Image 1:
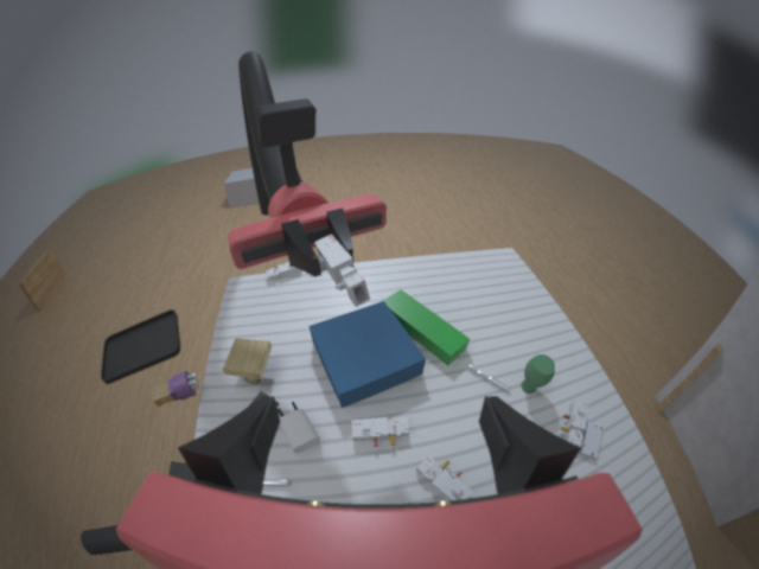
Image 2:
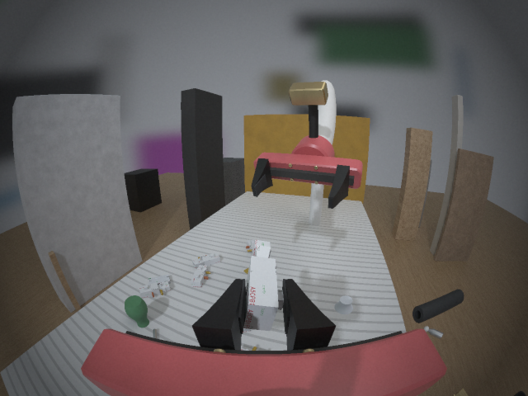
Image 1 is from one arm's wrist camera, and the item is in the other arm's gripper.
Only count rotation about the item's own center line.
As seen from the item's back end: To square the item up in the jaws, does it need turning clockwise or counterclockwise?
counterclockwise
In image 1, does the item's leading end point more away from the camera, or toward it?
toward
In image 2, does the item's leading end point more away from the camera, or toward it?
away
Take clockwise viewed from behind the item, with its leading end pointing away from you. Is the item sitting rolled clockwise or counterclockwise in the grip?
clockwise
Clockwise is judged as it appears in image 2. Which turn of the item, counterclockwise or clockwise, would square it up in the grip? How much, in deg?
counterclockwise, 10°
